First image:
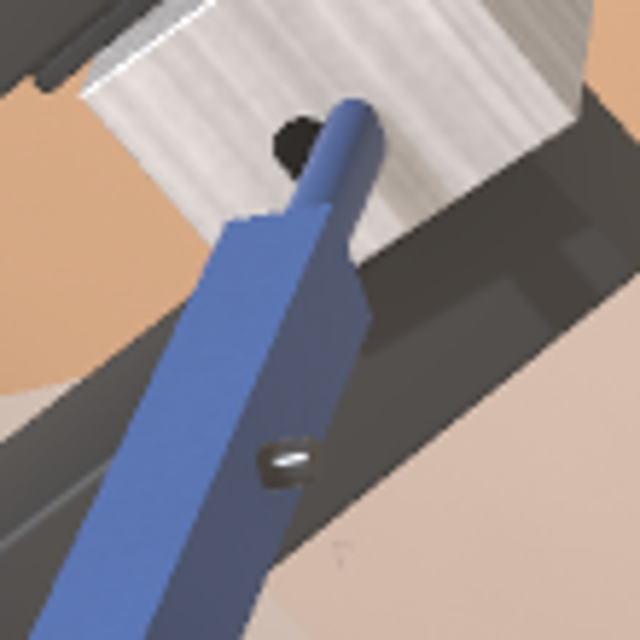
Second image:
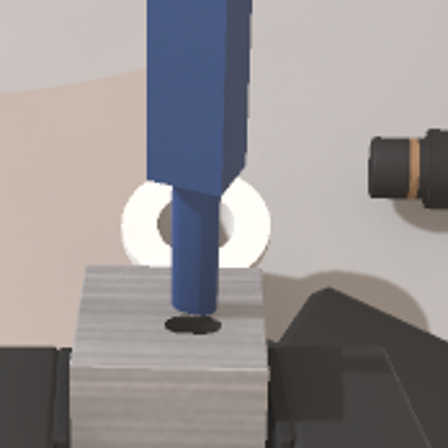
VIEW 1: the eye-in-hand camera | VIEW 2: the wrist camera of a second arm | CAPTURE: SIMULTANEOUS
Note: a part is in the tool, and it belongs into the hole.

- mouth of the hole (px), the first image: (314, 158)

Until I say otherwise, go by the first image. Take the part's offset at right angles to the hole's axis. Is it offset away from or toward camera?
Toward
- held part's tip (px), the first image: (359, 132)
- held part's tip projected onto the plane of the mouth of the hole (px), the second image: (194, 309)
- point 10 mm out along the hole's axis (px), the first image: (289, 250)
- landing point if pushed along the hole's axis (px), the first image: (360, 128)
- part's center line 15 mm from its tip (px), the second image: (197, 147)
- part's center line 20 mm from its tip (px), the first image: (261, 355)
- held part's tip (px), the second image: (194, 306)

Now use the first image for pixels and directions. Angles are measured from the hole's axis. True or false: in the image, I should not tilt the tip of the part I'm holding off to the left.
False

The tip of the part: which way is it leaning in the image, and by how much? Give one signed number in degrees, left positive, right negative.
-5°
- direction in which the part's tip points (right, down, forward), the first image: [0.32, -0.61, 0.73]
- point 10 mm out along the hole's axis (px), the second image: (195, 212)
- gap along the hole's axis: 0.4 mm
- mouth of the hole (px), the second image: (193, 324)

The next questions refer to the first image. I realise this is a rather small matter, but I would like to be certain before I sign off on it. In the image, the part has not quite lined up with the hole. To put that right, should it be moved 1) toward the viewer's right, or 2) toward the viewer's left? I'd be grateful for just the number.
2
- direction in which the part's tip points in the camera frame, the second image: [0.01, 0.82, 0.57]

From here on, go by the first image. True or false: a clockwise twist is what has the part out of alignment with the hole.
True

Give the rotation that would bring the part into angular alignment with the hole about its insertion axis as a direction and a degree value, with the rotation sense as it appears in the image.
anticlockwise 22 deg

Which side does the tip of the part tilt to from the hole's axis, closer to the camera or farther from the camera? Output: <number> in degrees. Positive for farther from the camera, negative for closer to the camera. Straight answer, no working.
-6

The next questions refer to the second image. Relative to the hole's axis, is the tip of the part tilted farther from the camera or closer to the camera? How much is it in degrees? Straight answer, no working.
8 deg farther

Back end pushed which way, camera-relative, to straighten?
Away from the camera.
